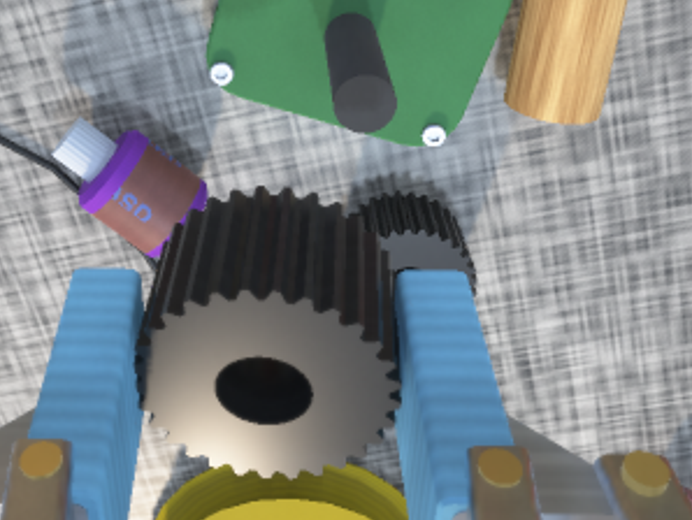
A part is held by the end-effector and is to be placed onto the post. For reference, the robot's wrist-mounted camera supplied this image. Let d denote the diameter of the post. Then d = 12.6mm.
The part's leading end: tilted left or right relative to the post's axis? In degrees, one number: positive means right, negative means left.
+5
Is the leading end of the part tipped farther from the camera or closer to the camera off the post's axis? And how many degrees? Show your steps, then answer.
Leading end at (275, 281)
20 mm back along its center line: (264, 384)
If it were straight, that would be at (274, 366)
The difference has a component of 18.7 px farther from the camera
At about 6.17 px/mm, that's 18.7 / 6.17 = 3.0 mm
Its back end leans asin(3.0 / 20) = 9° that way, so its leading end points closer to the camera
Answer: 9° closer
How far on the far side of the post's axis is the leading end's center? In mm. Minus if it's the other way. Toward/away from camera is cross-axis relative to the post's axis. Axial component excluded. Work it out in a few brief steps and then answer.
Leading end at (275, 281), post at (365, 104)
Gap along the axis ≈ 51.5 mm
Pushed straight on, it lands at (276, 139)
Its miss has a component of 26.4 px farther from the camera
Scale that way ≈ 4.58 px/mm
Offset = 26.4 / 4.58 = 5.8 mm
Answer: +5.8
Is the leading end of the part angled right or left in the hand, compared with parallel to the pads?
right
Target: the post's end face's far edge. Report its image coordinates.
(367, 133)
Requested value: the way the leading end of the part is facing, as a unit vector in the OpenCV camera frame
[0.12, -0.53, 0.84]
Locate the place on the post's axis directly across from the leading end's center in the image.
(394, 238)
